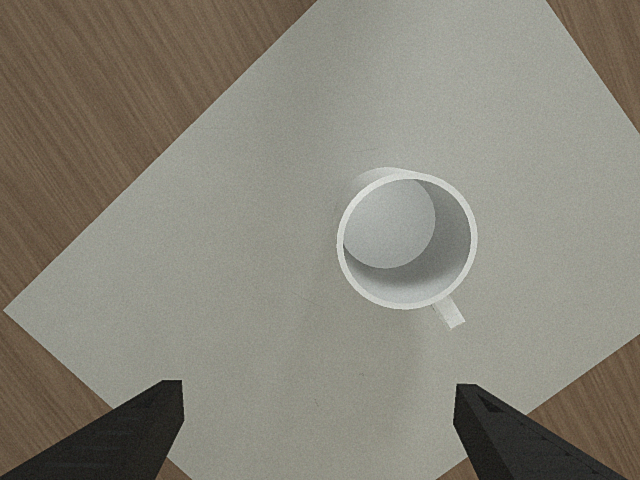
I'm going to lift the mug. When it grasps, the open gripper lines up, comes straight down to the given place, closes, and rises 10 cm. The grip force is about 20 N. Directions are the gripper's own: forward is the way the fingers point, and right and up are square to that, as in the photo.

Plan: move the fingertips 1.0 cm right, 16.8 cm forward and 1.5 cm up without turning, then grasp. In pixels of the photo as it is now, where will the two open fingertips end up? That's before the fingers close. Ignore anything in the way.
(285, 221) and (387, 223)

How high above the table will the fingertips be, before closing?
3.6 cm

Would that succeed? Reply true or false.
true

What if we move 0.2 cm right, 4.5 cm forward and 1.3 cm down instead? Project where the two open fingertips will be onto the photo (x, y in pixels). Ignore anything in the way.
(232, 357) and (415, 360)

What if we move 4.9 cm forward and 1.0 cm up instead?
(227, 294) and (412, 296)

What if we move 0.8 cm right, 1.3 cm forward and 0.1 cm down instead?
(227, 375) and (466, 378)

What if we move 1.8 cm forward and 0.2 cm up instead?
(204, 354) and (434, 357)
